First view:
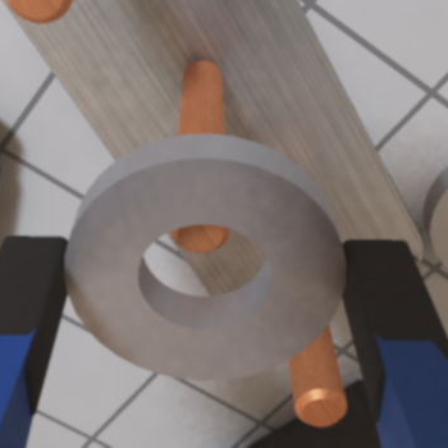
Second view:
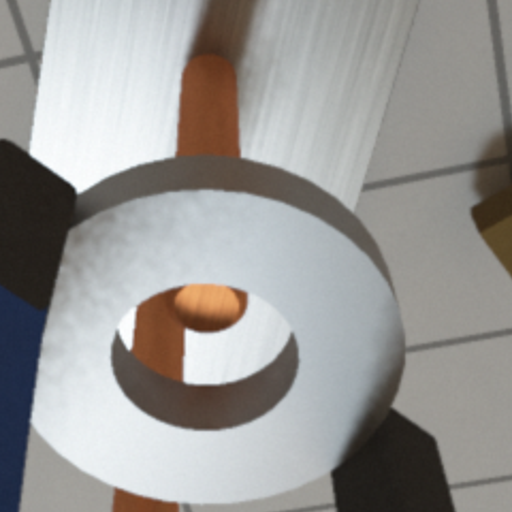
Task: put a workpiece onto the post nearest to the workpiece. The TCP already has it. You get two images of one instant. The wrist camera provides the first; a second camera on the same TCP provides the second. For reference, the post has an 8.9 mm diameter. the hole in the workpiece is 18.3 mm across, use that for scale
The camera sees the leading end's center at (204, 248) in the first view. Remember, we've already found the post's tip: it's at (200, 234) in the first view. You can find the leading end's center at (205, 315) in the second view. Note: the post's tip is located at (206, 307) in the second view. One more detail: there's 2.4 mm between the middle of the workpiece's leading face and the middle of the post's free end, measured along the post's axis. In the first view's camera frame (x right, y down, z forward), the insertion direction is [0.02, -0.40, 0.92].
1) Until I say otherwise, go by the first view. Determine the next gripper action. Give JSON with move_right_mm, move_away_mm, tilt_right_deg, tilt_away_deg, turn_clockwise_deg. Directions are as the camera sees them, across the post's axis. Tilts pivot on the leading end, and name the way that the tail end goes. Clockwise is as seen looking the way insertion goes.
{"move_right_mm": -0.7, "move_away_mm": -0.6, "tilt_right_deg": 0, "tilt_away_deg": 0, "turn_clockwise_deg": 0}
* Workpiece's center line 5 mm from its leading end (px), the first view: (204, 271)
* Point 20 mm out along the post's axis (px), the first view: (198, 338)
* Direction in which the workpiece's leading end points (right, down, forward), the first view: [0.02, -0.40, 0.92]
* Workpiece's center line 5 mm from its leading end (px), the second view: (204, 349)
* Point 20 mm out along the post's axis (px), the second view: (204, 459)
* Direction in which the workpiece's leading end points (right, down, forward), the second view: [0.02, -0.40, 0.92]
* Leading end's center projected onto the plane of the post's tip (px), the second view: (205, 300)
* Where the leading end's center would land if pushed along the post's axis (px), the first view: (204, 237)
